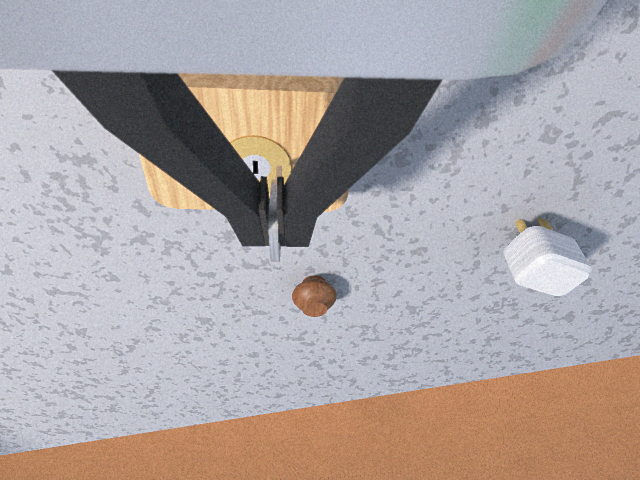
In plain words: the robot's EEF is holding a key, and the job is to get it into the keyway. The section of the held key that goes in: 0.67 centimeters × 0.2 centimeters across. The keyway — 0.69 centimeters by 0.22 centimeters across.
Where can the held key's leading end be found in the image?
[279, 167]

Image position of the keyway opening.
[255, 167]

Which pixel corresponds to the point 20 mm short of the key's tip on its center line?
[277, 200]

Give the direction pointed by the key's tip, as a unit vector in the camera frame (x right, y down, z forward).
[-0.02, -0.73, 0.68]

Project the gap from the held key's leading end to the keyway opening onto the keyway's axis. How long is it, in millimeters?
6.1 mm

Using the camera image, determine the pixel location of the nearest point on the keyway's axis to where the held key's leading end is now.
[254, 176]

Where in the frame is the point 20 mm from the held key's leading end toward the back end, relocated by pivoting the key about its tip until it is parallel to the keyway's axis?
[278, 199]

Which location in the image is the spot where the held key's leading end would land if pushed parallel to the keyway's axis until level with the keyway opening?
[280, 158]

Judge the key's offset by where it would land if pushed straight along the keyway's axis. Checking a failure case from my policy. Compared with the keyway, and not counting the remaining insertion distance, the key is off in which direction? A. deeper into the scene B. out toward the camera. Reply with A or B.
B

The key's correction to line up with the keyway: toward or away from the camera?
Away

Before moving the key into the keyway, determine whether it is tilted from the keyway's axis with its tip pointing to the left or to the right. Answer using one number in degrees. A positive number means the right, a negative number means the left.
1

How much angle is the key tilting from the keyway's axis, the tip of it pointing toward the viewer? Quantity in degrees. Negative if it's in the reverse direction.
1

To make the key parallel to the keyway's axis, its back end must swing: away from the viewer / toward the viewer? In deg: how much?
1° toward
